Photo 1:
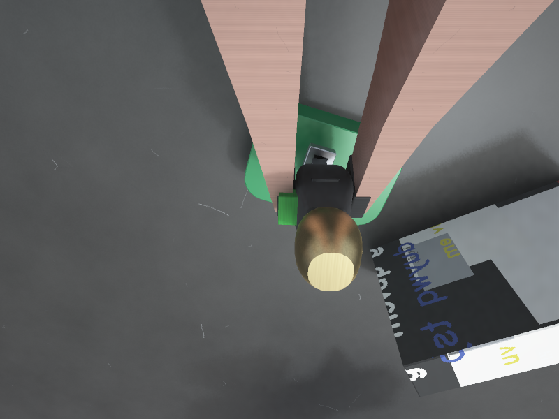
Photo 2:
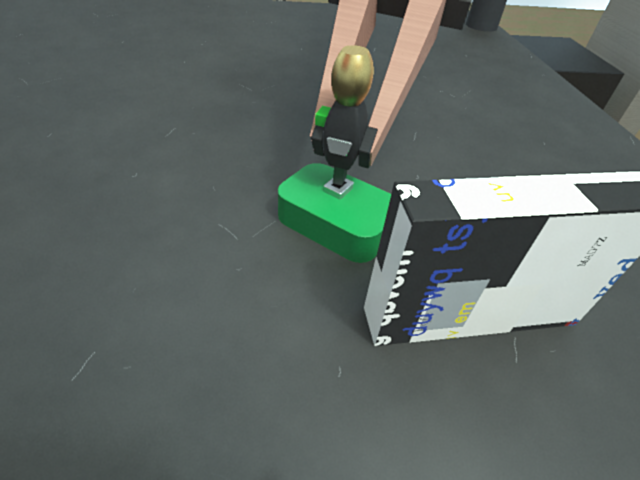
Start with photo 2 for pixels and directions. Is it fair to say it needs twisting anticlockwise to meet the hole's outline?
No
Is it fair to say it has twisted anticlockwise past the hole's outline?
Yes
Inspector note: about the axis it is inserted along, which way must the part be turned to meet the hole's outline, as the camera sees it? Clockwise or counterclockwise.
clockwise
